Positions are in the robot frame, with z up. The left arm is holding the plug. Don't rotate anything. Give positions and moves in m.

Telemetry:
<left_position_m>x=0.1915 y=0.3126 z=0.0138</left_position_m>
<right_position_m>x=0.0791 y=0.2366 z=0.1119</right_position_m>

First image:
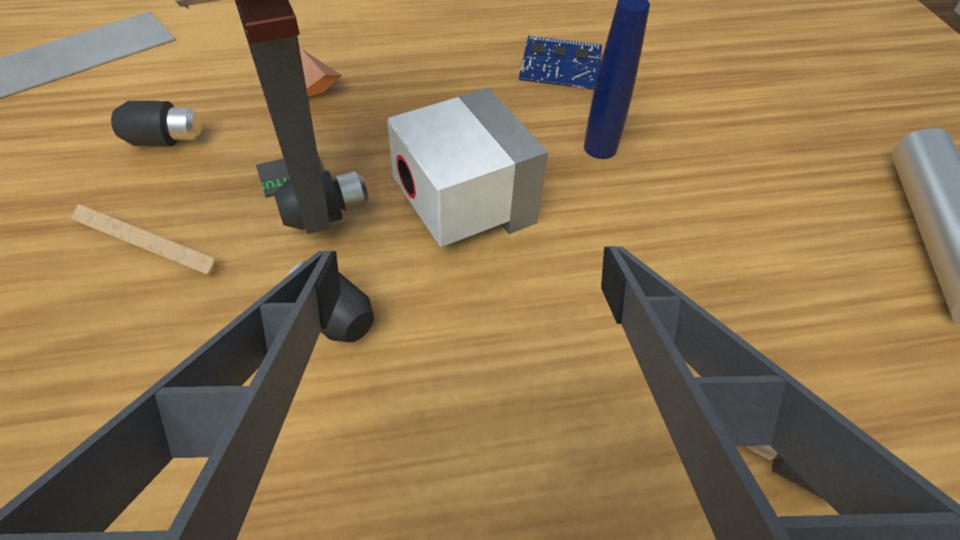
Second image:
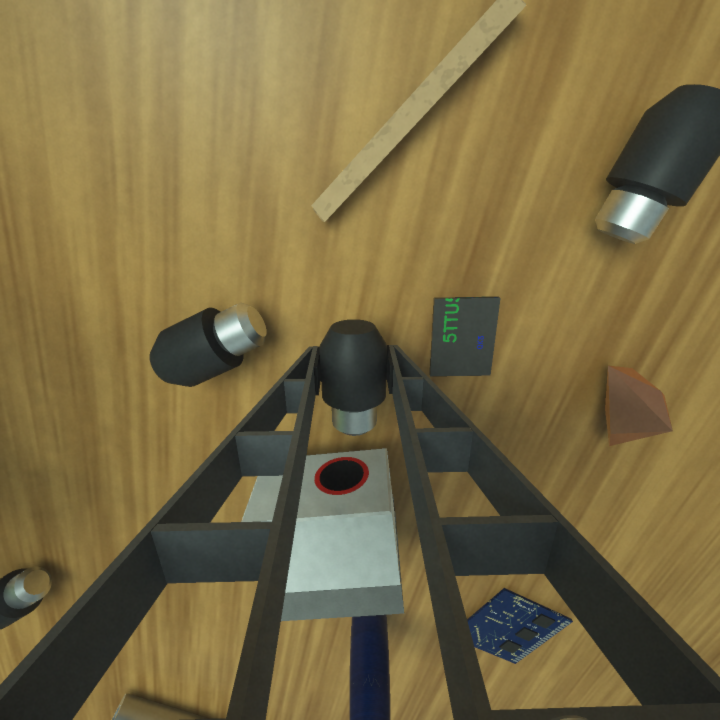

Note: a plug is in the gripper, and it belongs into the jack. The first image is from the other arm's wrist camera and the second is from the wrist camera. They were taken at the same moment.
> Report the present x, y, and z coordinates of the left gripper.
x=0.1915 y=0.3126 z=0.0138
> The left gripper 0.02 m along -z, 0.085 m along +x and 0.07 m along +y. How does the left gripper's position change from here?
x=0.0850 y=0.0700 z=-0.0200
